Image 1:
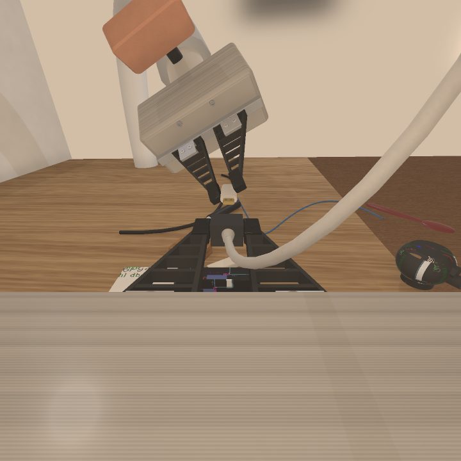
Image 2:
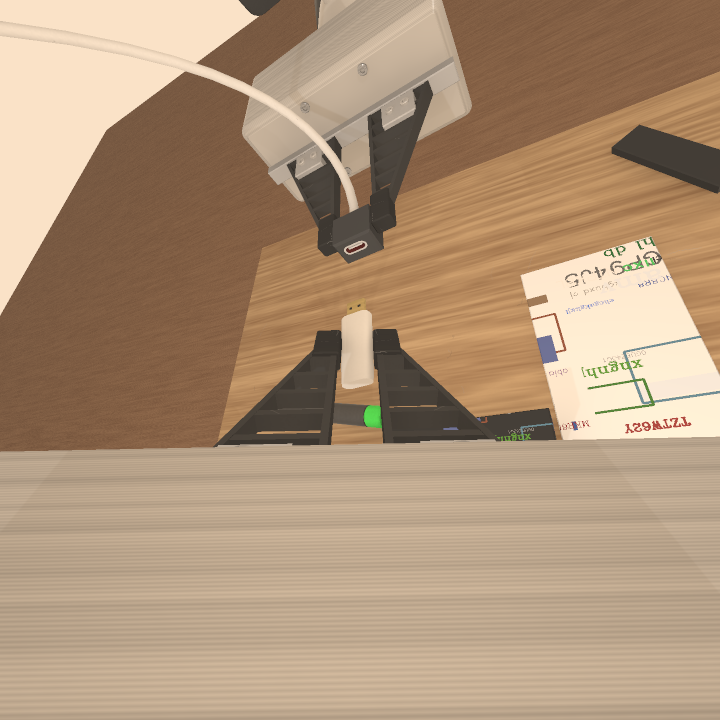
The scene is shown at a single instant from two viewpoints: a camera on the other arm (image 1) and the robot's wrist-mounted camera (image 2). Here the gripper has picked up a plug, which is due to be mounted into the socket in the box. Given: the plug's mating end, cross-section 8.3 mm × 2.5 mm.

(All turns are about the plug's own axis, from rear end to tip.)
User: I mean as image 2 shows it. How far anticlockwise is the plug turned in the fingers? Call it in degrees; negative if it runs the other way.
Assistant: +28.7
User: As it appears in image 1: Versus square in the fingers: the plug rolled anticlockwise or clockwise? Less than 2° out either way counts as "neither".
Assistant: clockwise
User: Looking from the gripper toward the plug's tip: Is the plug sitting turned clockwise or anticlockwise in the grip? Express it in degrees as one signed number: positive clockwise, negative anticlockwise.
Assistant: -28.7
